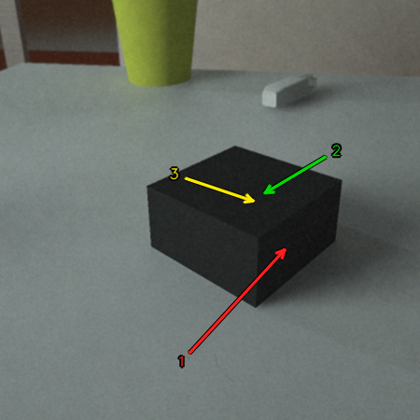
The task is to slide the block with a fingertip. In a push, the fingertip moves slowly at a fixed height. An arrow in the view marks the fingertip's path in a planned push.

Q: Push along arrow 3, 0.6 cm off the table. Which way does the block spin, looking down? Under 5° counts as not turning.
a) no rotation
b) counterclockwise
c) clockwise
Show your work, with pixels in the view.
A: The push goes from [186, 178] to [252, 200].
In the view, it goes mostly right.
The center of mass is at [243, 214]. Projected to the push's height, it's at [243, 228].
The push's line passes above the center of mass.
Pushing right, above the center of mass, turns it clockwise.
Answer: c
